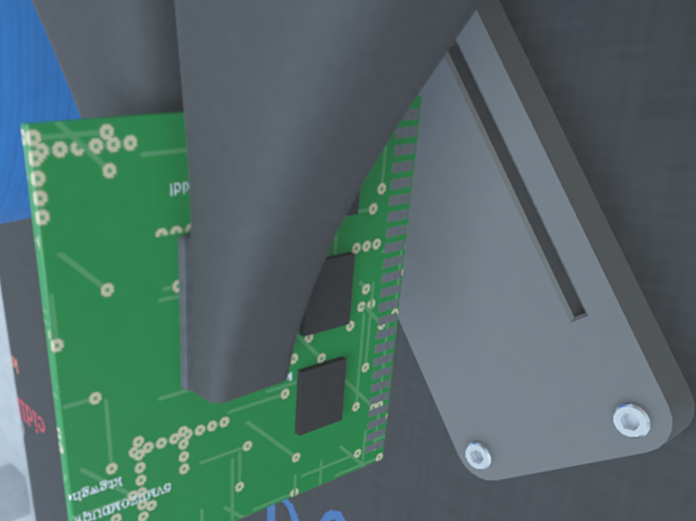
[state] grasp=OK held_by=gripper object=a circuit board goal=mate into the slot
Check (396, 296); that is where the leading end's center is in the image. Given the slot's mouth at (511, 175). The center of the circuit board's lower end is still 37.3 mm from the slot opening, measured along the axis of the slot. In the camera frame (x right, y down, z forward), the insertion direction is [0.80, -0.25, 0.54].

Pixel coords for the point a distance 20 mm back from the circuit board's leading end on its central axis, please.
(278, 327)
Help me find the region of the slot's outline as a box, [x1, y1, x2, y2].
[443, 38, 583, 317]
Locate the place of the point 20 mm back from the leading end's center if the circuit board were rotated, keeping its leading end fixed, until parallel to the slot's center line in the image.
(285, 329)
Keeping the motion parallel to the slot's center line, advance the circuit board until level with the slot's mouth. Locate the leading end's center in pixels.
(547, 250)
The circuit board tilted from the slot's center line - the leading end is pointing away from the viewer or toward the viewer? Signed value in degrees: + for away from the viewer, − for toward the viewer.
-4
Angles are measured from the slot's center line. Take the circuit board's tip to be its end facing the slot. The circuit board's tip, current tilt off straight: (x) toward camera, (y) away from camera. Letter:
x
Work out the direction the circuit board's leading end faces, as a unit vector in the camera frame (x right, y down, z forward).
[0.84, -0.23, 0.49]
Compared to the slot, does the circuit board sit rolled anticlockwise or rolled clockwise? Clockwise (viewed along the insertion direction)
Clockwise
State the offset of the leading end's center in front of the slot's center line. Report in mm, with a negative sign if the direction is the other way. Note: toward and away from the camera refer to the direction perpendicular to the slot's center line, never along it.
+3.6
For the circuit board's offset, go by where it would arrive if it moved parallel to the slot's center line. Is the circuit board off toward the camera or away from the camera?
toward the camera
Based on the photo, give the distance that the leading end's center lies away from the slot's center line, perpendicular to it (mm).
14.0
